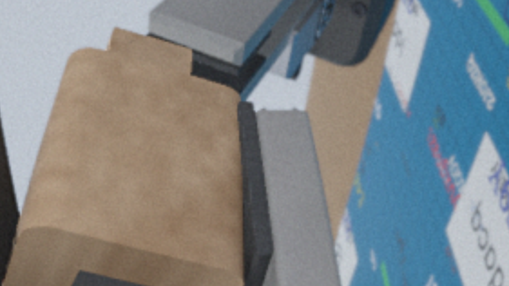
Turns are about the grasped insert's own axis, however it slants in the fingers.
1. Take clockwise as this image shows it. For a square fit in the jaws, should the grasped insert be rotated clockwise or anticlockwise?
anticlockwise
